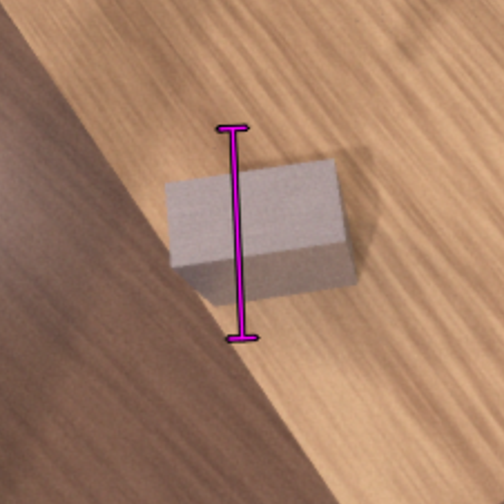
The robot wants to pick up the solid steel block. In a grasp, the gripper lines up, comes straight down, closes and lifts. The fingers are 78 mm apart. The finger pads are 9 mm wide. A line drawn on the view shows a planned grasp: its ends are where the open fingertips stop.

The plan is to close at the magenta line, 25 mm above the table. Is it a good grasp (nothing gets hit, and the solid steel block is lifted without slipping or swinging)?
Yes
